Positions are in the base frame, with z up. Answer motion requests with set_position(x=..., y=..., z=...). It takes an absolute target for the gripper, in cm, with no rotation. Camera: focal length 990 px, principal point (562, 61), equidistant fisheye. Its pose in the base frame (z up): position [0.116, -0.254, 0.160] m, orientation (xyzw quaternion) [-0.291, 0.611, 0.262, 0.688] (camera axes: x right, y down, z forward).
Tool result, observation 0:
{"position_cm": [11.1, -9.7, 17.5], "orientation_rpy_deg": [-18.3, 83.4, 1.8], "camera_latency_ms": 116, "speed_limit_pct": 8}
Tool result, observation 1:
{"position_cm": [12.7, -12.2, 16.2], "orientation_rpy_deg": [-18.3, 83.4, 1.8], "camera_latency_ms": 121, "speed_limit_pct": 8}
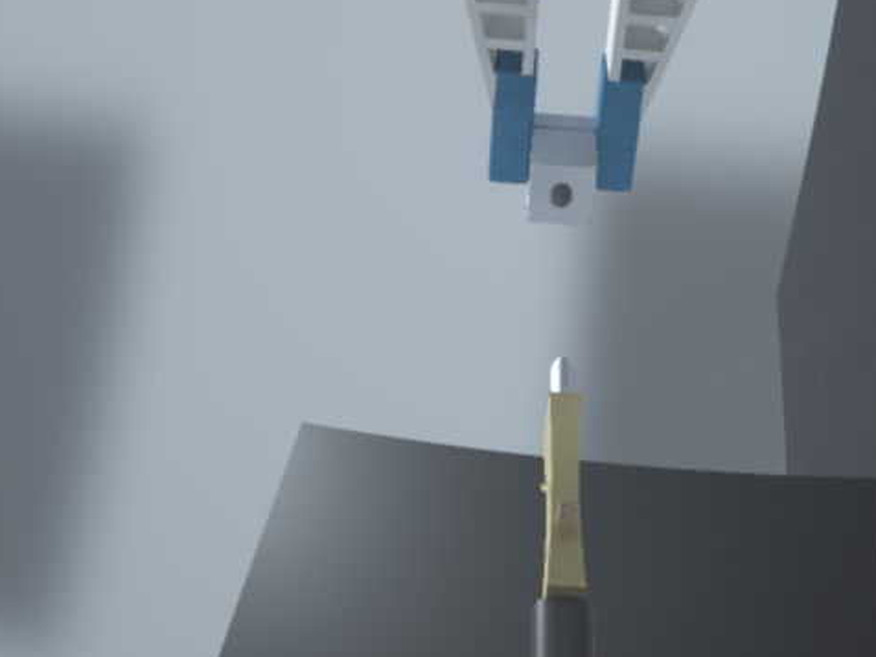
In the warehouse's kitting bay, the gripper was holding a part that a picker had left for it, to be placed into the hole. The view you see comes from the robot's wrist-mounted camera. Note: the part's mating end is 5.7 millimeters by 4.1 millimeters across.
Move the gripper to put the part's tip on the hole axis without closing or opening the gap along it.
set_position(x=12.7, y=-12.2, z=16.2)
